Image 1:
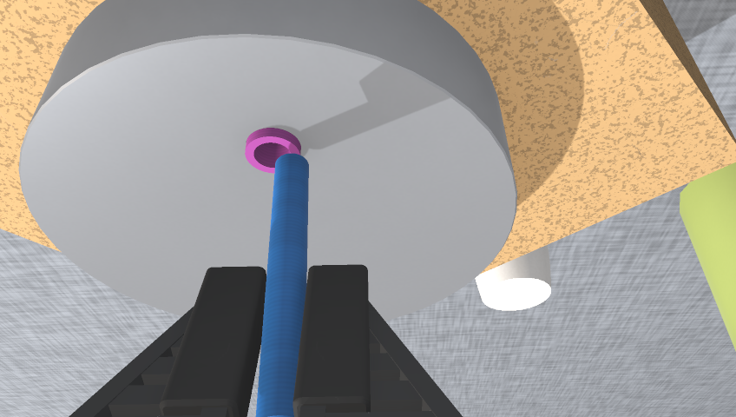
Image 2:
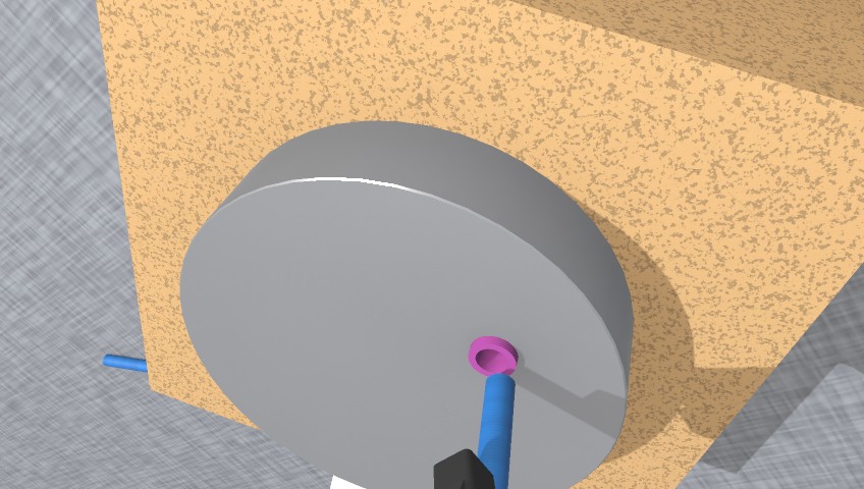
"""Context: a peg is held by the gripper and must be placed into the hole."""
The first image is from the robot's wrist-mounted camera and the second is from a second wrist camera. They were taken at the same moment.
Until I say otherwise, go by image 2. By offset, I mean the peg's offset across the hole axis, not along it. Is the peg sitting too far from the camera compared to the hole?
Yes

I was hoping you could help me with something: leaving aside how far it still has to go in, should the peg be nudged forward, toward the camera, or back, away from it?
forward

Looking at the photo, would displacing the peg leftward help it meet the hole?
Yes

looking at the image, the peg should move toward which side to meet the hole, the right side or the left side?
the left side

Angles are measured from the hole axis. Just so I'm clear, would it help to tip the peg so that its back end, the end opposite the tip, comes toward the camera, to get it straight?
No

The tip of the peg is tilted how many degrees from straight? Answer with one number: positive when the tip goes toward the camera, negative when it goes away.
-3°

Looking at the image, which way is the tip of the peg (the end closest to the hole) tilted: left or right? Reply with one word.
left
